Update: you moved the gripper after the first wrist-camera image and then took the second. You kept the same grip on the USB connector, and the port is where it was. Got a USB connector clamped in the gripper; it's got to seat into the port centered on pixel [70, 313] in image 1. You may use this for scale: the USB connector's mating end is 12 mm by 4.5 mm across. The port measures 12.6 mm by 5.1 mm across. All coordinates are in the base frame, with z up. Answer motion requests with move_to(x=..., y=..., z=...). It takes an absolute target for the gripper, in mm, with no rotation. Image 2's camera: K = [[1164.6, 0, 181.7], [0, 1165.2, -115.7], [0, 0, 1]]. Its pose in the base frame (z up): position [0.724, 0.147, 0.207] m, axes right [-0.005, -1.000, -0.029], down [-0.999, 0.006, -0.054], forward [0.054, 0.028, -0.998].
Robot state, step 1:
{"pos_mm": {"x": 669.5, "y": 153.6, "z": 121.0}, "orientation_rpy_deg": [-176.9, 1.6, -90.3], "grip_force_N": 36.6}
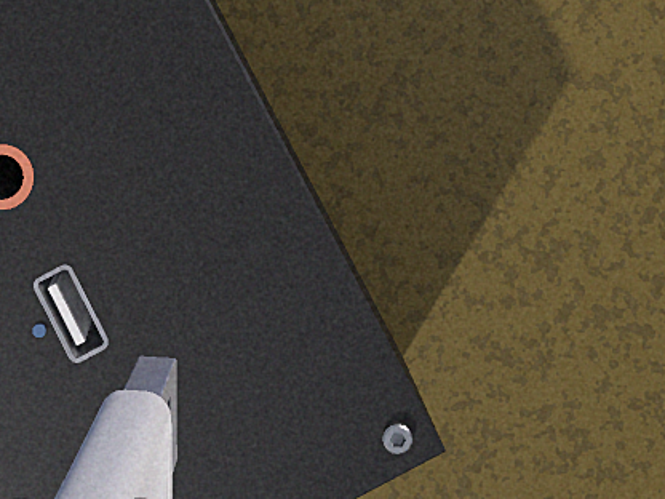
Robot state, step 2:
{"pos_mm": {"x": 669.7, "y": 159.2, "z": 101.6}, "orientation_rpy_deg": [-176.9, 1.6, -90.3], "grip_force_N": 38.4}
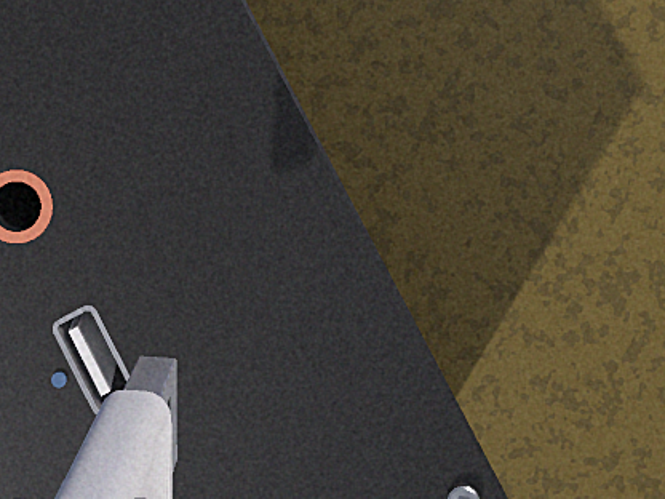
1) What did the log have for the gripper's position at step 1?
{"x": 669.5, "y": 153.6, "z": 121.0}
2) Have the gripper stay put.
move_to(x=669.7, y=159.2, z=101.6)
